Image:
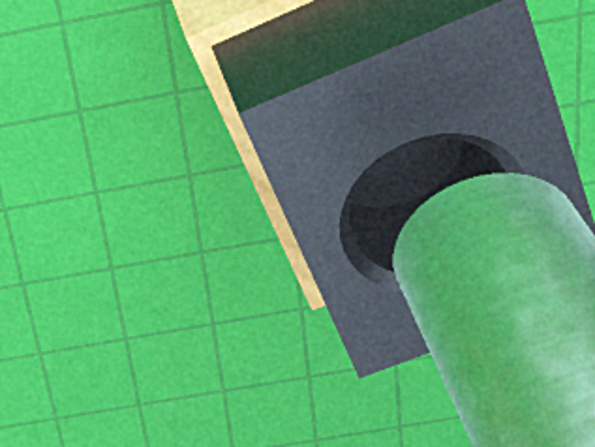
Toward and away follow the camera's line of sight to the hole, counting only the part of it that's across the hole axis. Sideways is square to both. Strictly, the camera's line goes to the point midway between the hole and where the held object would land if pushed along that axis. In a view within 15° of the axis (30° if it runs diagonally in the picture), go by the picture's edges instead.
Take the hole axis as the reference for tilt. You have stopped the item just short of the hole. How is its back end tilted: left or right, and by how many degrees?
Left, 2°
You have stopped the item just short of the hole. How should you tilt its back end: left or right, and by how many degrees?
Right, 2°
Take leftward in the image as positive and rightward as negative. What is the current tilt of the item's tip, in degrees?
-2°
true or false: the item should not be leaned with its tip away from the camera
false
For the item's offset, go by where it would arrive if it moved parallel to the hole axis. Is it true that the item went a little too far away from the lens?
No
